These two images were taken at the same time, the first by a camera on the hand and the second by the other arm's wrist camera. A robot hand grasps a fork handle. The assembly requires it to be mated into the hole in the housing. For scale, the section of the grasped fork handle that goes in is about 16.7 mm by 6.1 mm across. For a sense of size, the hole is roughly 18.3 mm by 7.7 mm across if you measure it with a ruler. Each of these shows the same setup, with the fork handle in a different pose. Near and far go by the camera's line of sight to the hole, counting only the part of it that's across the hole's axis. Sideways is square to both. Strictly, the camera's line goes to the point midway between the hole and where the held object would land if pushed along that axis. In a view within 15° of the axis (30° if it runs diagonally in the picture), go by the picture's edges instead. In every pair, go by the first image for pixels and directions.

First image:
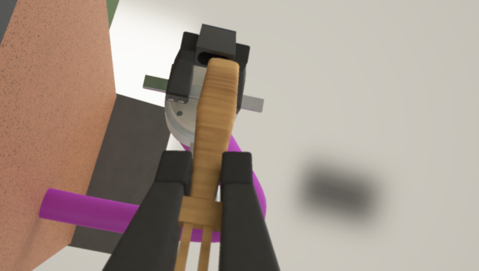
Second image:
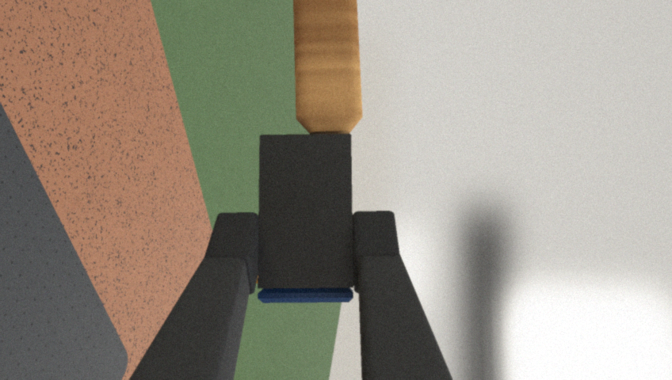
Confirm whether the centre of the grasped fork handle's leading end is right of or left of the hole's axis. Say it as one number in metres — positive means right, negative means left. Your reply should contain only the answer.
0.0057
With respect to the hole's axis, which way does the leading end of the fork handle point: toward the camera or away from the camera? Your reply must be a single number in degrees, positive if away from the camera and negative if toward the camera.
2
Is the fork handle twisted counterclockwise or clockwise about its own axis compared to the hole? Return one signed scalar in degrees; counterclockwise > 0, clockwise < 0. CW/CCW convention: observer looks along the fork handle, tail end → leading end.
2
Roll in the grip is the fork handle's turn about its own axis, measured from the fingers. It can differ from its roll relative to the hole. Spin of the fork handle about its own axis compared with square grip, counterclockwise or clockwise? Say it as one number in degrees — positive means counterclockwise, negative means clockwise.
-10
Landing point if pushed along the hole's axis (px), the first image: (224, 61)

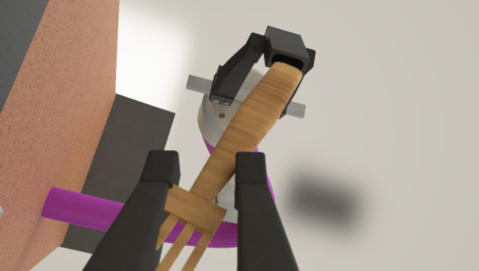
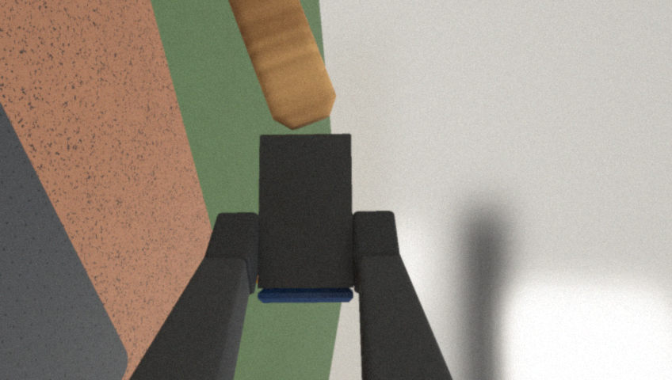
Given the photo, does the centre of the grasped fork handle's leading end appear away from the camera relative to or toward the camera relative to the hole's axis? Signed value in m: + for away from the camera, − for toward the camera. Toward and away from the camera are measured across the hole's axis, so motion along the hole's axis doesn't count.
0.0017
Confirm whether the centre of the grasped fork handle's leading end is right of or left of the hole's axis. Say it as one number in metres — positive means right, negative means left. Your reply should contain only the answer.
0.0000
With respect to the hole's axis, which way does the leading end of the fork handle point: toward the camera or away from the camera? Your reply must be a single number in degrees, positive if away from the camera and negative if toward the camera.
9
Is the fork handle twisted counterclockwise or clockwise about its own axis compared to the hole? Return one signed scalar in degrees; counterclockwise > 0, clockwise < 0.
1
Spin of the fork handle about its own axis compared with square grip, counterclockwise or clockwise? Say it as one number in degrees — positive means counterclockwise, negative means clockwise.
-14
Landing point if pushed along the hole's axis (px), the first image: (288, 65)

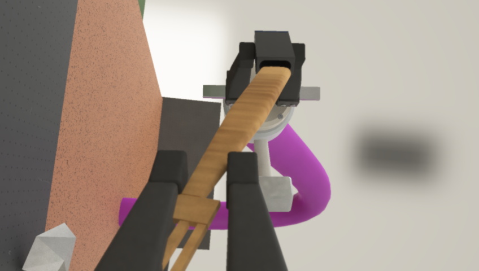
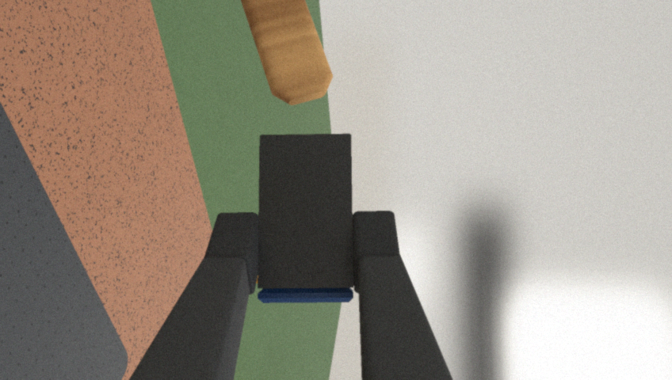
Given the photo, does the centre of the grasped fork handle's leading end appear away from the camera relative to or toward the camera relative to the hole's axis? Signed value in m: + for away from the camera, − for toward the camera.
-0.0037
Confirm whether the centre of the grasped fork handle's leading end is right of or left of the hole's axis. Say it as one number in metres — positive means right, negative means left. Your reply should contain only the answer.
0.0007
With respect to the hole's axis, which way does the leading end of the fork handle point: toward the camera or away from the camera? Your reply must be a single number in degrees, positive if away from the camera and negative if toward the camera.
10
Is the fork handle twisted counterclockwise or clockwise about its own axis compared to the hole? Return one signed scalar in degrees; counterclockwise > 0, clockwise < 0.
7
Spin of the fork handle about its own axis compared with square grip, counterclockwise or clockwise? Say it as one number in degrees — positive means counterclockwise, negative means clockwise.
6
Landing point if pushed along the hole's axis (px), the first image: (275, 60)

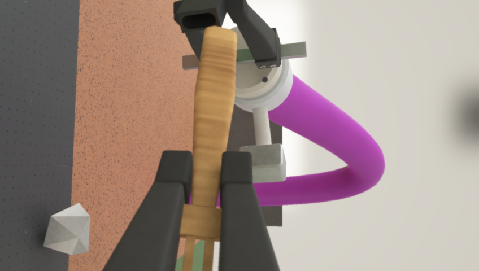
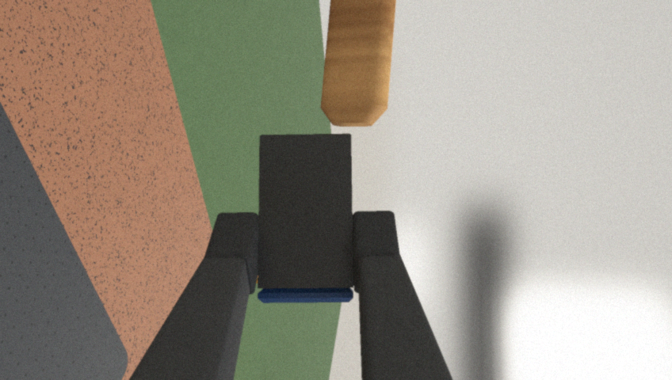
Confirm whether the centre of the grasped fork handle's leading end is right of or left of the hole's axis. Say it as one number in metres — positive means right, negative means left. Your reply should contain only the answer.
0.0124
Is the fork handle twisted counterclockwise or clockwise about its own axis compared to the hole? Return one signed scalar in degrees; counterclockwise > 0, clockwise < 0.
-23
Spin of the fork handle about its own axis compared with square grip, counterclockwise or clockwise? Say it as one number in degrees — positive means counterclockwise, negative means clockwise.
-10
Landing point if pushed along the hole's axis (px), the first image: (221, 28)

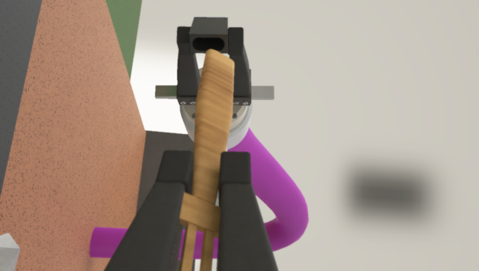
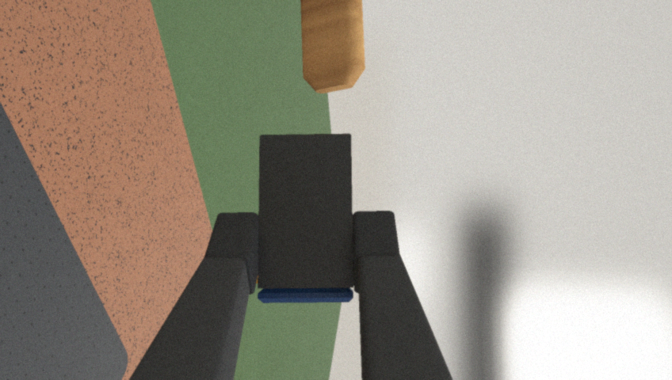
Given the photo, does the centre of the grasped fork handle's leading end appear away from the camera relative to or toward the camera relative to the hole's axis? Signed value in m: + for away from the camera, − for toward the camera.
0.0022
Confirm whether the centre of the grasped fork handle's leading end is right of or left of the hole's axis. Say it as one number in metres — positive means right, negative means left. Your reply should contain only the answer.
0.0072
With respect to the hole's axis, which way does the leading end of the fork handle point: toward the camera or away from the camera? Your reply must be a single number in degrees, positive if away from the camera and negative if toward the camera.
-3
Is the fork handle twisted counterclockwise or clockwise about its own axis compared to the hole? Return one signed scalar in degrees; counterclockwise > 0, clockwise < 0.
-29
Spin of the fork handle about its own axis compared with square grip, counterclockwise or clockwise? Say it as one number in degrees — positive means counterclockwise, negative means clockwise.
-29
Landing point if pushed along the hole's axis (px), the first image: (220, 49)
